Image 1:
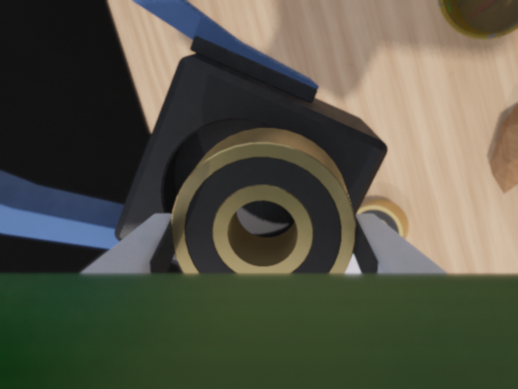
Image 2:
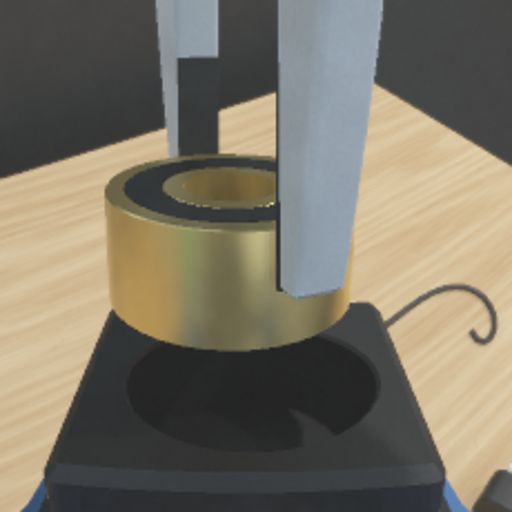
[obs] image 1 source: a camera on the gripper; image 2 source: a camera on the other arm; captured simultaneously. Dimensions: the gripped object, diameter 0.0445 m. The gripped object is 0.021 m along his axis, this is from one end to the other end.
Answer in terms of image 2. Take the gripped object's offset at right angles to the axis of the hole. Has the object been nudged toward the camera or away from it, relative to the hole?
Away from it

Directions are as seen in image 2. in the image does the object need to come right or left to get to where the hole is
right

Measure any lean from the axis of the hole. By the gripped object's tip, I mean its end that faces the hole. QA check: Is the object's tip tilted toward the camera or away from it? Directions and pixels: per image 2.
The tip is tilted 2° away from the camera.

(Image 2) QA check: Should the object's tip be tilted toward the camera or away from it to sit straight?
The tip should be tilted 2° toward the camera.
